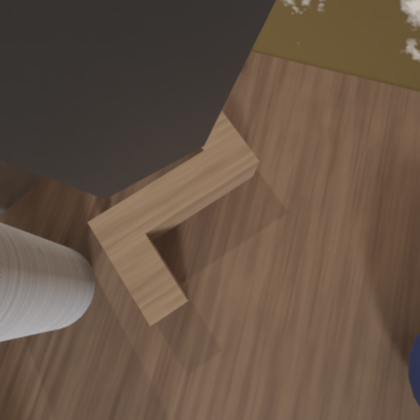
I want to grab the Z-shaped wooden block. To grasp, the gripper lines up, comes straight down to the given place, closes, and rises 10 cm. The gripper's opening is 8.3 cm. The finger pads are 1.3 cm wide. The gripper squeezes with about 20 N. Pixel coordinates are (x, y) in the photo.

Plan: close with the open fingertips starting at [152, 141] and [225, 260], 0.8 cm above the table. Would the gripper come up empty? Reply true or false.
false
